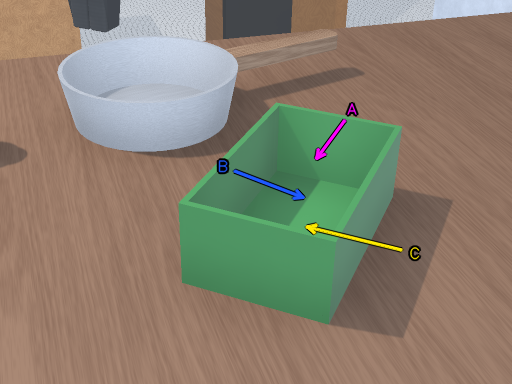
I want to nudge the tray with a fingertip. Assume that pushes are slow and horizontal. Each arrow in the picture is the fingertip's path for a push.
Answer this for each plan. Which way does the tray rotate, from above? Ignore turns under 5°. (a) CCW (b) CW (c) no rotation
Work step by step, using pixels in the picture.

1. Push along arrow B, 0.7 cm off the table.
Center of mass: [298, 208]
Path: [235, 171] to [302, 197]
Looking along the push, its line passes 3.3 cm left of the center of mass.
Pushing on the left turns it clockwise.
Answer: b
